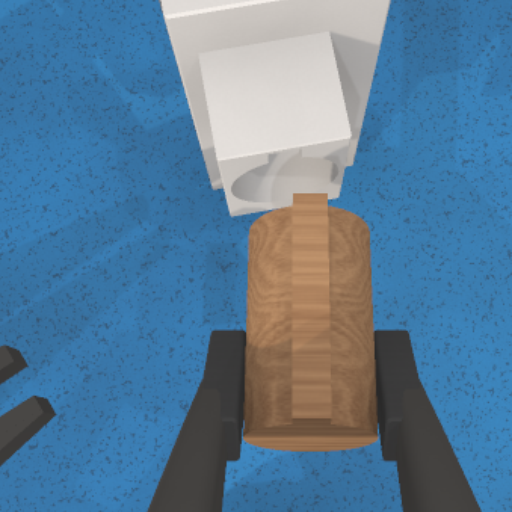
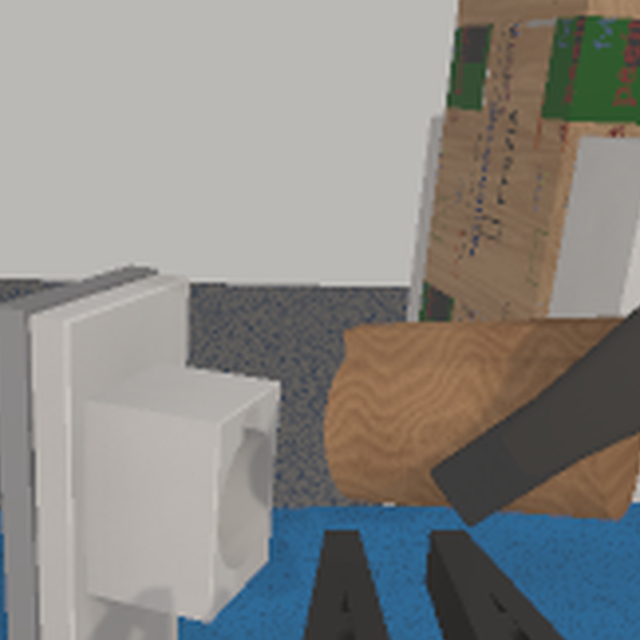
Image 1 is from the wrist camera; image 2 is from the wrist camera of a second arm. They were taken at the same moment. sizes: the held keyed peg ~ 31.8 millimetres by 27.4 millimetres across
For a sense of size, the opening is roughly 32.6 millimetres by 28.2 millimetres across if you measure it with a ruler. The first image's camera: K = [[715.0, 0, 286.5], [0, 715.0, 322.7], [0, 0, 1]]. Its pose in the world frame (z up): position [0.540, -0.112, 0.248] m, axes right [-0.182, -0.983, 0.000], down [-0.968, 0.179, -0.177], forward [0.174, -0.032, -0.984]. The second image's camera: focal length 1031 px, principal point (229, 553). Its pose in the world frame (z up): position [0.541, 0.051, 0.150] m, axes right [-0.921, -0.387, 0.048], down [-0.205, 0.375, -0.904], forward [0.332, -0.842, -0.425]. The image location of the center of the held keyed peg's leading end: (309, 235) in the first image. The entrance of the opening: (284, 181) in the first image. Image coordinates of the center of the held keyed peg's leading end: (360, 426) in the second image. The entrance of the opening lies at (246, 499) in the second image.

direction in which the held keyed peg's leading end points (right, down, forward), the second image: [-0.83, -0.10, 0.55]
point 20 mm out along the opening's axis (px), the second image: (344, 519)
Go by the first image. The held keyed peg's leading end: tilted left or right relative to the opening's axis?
right
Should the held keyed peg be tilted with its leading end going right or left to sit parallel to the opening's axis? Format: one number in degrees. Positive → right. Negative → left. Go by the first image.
-10
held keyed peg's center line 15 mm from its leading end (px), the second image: (437, 428)
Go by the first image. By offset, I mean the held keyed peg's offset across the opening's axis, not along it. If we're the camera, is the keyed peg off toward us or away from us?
toward us
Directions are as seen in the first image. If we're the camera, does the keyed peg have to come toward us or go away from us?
away from us
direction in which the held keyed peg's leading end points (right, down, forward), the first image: [0.01, -0.93, 0.36]
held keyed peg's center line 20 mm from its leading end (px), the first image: (309, 317)
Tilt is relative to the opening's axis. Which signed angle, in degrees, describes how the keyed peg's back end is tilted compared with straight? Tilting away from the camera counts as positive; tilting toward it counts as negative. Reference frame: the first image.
-12°
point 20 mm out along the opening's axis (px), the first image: (299, 255)
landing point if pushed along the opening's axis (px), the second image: (255, 408)
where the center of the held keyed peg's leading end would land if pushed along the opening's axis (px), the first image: (292, 150)
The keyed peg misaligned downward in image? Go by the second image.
No
